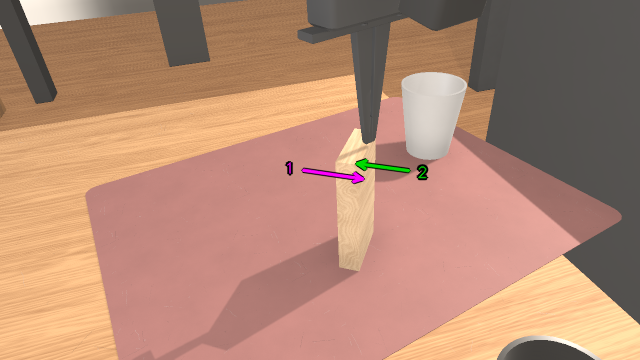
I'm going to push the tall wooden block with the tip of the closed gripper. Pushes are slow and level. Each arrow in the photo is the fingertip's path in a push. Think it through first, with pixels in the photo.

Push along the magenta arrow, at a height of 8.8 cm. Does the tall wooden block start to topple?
Center of mass: (356, 201)
Path: (303, 170) to (362, 178)
The push is 8.8 cm up, and the edge of the base is 1.0 cm past the center of mass.
Tipping takes table friction over about 0.1, and most tables have more.
Answer: Yes
